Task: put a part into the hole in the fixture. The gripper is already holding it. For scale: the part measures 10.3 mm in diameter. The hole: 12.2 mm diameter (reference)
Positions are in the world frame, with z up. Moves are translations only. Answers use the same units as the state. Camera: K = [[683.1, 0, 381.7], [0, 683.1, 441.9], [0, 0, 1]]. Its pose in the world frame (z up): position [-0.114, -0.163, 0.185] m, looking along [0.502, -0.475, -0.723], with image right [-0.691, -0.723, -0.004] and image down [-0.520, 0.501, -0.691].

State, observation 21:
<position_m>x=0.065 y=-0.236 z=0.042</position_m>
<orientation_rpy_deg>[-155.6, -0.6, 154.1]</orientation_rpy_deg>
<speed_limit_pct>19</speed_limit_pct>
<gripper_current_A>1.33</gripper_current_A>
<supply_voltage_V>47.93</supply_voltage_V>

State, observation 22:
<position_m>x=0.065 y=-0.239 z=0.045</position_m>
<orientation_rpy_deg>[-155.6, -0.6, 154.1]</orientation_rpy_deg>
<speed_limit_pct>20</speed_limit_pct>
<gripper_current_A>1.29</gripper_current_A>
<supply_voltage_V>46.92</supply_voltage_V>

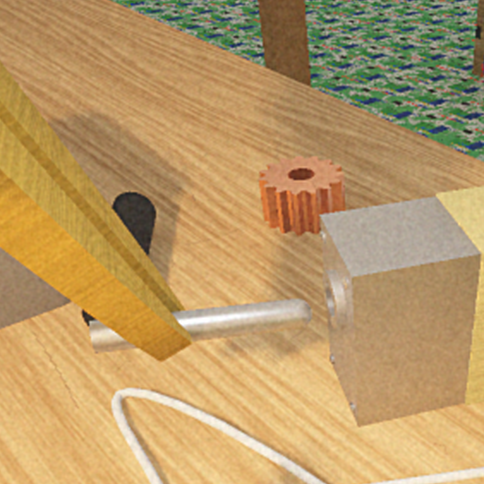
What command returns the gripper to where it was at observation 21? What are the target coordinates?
x=0.065 y=-0.236 z=0.042
